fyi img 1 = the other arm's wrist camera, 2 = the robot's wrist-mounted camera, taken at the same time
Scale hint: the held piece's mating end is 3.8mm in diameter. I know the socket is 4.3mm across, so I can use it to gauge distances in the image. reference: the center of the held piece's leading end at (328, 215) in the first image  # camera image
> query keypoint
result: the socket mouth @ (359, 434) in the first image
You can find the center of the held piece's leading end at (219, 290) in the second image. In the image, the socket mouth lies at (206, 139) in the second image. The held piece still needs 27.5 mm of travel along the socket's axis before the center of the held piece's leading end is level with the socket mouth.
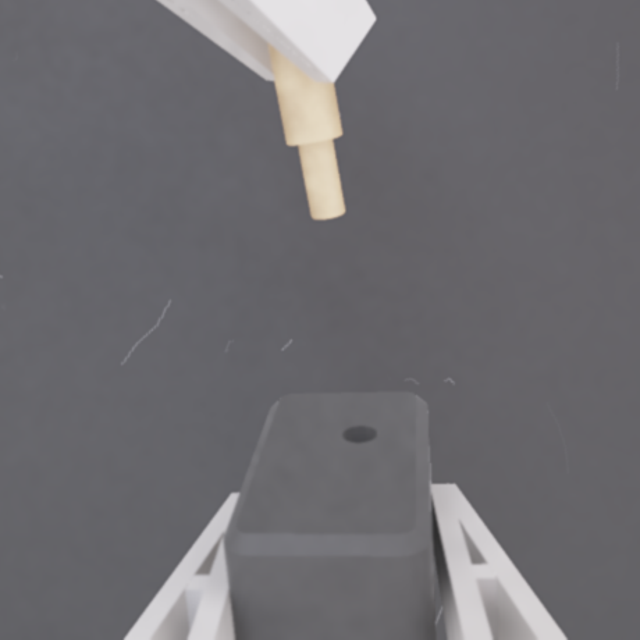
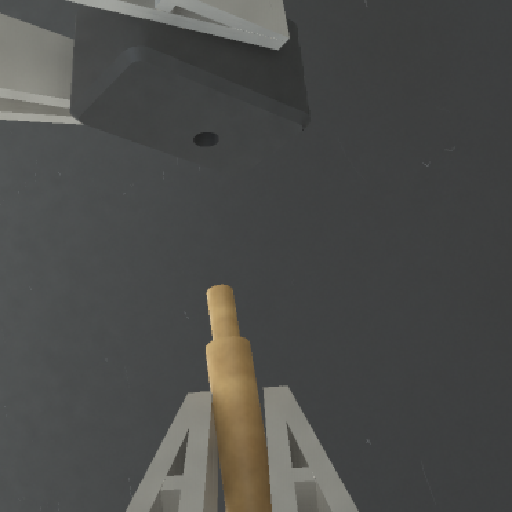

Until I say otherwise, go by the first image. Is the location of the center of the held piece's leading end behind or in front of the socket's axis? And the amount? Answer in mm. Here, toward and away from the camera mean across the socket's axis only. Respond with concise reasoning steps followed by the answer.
The first image: tip at (328, 215), socket at (359, 434)
The second image: tip at (219, 290), socket at (206, 139)
Let g be the gap along the axis, d the offset away from the first image's camera, and s the offset to the right in the first image
s ≈ -1.9 mm
In the first image it looks 24.1 mm out along the axis: 0.88 g + 0.47 d = 24.1
In the second image it looks 0.7 mm across the axis (right is positive): 0.85 d - 0.52 s = 0.7
Solving: g = 27.6 mm, d = -0.3 mm
So: In front, 0.3 mm

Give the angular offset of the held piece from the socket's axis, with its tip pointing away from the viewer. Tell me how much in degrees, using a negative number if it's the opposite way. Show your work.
If it were straight, the held piece would be seen about 77° from end-on
It's seen about 78° from end-on
Its rear end leans 78 - 77 = 1° away from the viewer, so its tip points toward the viewer
So: -1

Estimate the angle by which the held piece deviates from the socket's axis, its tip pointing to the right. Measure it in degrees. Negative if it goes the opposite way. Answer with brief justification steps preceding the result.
Tip at (328, 215)
10 mm back along its center line: (312, 126)
If it were straight, that would be at (322, 125)
The difference has a component of 9.9 px to the left
At about 9.24 px/mm, that's 9.9 / 9.24 = 1.1 mm
Its rear end leans asin(1.1 / 10) = 6° that way, so its tip points to the right
So: 6
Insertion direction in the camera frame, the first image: [0.07, 0.96, 0.28]
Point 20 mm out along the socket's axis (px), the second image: (212, 249)
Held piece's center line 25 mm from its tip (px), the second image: (245, 469)
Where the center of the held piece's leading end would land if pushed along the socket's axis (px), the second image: (210, 132)
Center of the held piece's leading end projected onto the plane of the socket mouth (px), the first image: (344, 436)
